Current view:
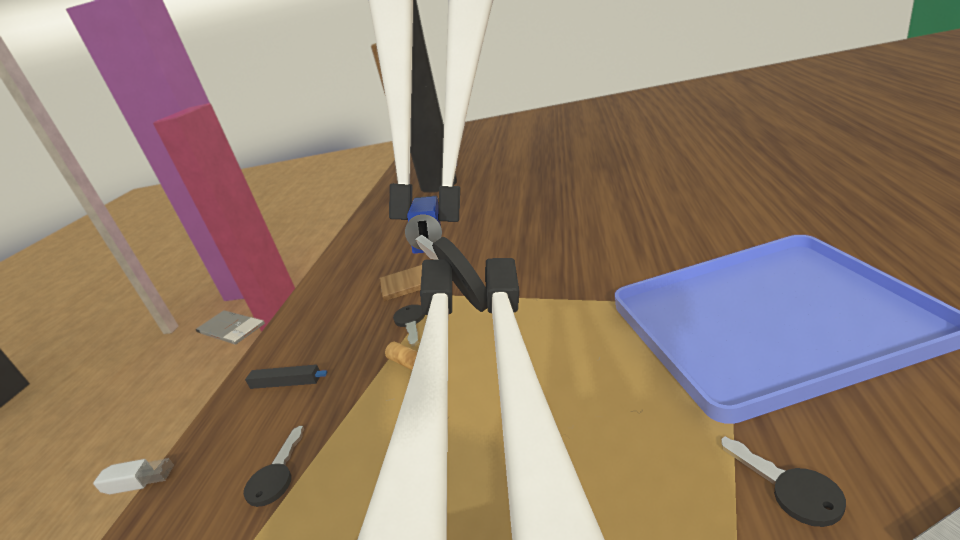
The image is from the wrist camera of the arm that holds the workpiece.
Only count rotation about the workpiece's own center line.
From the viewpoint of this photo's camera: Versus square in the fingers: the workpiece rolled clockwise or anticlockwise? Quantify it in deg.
30° anticlockwise
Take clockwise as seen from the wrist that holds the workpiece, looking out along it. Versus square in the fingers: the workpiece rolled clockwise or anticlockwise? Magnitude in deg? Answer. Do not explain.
30° anticlockwise
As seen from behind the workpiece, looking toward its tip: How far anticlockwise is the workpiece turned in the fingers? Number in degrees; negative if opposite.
30
